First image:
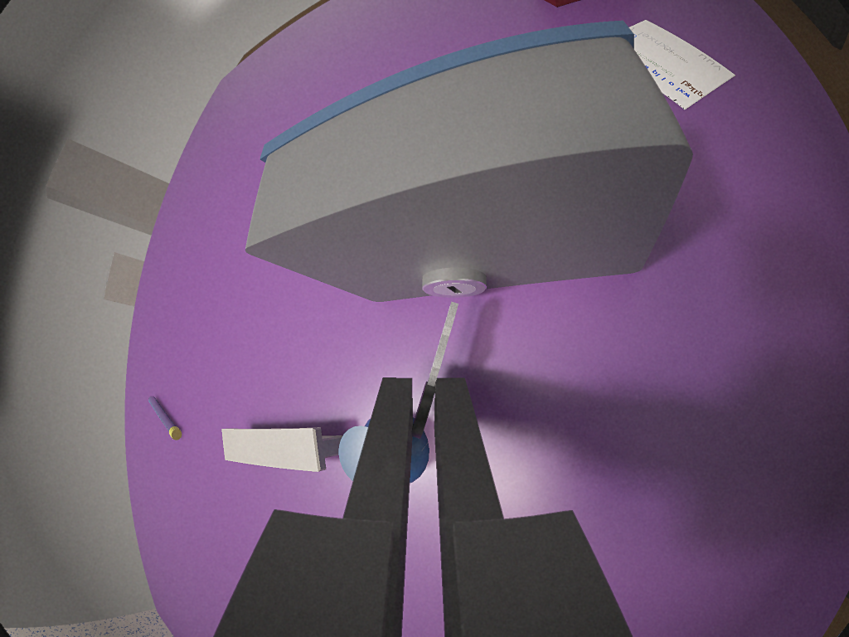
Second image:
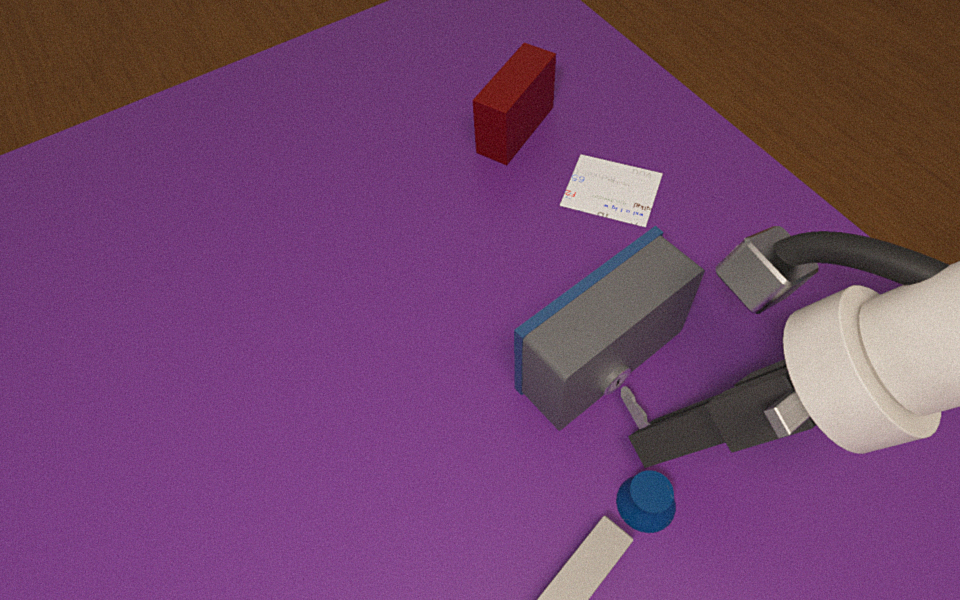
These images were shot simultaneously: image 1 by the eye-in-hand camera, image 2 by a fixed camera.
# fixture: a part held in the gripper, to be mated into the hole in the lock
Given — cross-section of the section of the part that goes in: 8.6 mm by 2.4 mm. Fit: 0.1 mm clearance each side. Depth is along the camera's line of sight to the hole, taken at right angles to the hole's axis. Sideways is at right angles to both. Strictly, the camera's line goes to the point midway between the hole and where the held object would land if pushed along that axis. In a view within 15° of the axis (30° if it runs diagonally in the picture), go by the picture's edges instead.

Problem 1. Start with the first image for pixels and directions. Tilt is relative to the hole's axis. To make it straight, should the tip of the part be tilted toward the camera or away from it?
The tip should be tilted 6° away from the camera.
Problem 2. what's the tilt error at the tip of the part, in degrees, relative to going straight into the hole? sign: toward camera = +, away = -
+6°
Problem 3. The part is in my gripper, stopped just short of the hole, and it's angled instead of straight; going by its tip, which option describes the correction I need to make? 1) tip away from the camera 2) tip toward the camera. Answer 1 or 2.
1
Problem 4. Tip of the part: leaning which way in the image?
Right
